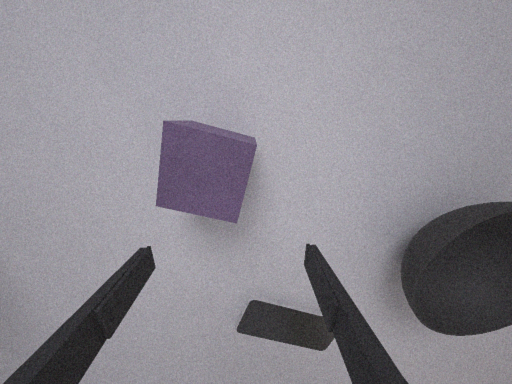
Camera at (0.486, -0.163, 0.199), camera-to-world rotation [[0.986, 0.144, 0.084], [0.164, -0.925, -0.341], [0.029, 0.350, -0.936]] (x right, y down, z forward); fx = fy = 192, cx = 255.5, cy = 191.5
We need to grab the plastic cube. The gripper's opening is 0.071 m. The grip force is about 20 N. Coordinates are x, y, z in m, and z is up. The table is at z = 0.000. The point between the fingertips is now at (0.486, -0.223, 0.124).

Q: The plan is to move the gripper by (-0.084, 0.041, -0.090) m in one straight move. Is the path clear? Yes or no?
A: No

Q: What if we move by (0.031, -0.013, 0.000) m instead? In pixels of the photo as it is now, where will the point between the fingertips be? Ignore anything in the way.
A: (288, 283)

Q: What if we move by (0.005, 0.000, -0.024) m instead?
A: (241, 229)

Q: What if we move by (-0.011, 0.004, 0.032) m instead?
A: (184, 308)

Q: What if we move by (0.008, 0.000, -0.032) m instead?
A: (248, 223)
